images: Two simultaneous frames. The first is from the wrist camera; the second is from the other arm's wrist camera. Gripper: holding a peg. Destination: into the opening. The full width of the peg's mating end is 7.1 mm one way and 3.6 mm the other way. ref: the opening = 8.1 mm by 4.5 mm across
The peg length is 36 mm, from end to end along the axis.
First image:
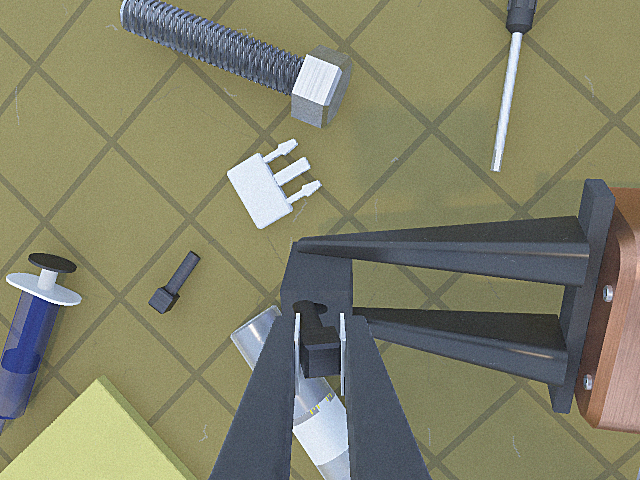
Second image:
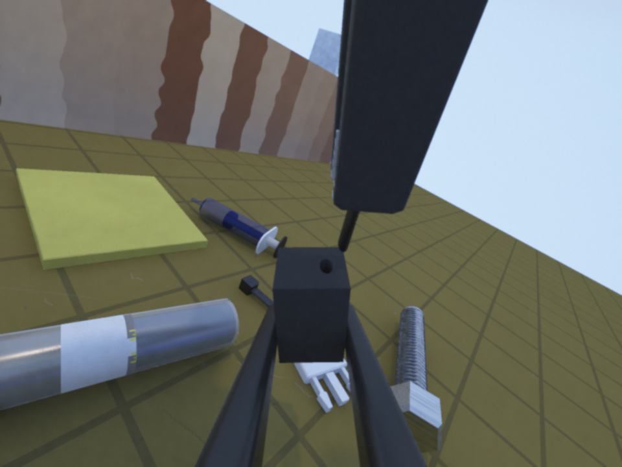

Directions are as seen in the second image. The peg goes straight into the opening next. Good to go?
Not yet. Swing the peg's rear end 9° left and 14° away from the camera, pivoting on its leading end. Twist it 3° counterclockwise, as seen from its rear end. Shift the peg 5.3 mm left and 4.0 mm toward the camera. Then slide it straight in.
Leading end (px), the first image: [303, 305]
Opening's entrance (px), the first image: [316, 308]
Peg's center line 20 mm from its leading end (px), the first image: [313, 334]
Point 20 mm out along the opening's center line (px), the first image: [310, 345]
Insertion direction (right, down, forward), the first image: [0.08, -0.44, 0.90]
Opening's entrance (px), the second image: [326, 266]
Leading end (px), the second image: [342, 244]
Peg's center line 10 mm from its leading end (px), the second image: [349, 223]
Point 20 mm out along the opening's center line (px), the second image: [328, 214]
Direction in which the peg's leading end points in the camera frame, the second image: [-0.12, 0.69, 0.72]
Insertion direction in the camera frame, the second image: [0.00, 0.85, 0.52]
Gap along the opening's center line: 6.7 mm
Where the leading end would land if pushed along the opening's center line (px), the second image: [341, 260]
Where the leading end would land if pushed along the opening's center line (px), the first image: [305, 294]

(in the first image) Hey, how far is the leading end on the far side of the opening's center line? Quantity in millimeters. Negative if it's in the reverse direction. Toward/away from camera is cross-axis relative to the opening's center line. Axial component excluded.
-4.9

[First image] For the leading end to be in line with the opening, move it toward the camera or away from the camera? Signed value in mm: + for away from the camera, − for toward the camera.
4.9
